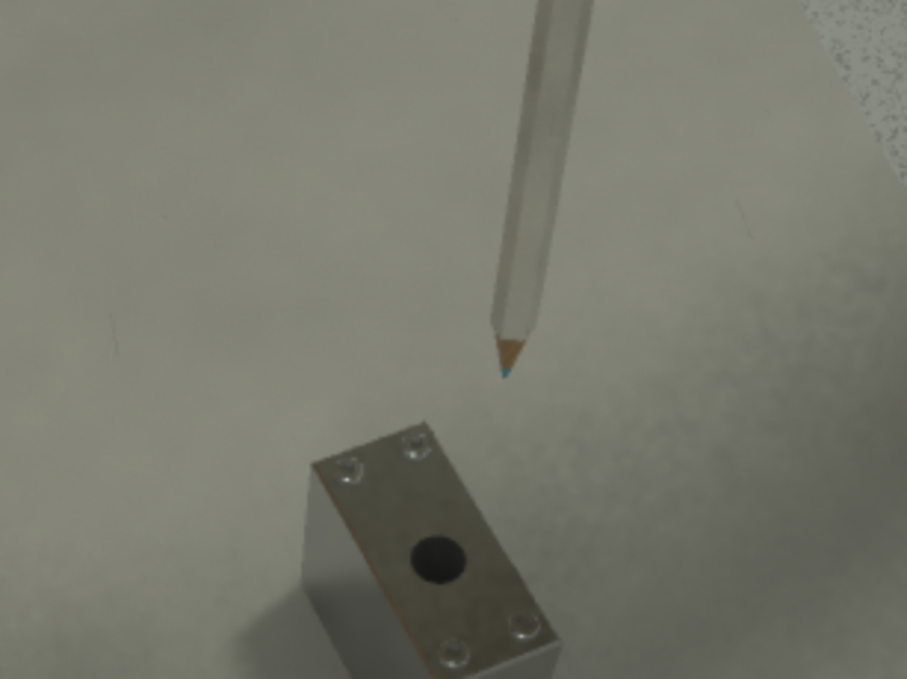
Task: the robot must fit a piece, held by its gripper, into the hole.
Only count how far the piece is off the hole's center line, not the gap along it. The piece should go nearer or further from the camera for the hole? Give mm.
Nearer, 3 mm.
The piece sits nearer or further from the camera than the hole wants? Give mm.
Further, 3 mm.
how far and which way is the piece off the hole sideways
5 mm right
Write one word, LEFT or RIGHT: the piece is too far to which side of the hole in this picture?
RIGHT
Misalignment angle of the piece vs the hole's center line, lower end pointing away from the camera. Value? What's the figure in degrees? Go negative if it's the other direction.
-3
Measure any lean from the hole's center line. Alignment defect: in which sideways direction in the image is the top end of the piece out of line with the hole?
Left
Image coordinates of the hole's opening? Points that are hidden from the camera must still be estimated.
(438, 559)
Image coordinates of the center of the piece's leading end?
(504, 376)
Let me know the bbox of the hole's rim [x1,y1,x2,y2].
[410, 535, 466, 584]
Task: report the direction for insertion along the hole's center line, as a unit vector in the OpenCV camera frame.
[-0.02, 0.54, 0.84]
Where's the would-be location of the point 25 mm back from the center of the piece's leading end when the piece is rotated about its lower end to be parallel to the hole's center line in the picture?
(525, 281)
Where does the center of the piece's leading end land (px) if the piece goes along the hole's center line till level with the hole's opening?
(466, 550)
